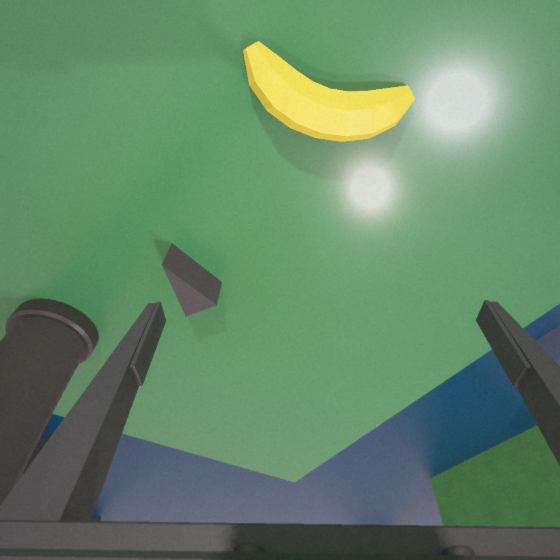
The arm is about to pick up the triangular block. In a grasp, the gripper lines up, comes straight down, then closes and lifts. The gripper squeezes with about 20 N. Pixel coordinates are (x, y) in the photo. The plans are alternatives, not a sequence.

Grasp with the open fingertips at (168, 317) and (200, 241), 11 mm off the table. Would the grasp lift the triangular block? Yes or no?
Yes

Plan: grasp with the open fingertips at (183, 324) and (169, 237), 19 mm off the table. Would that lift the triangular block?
Yes
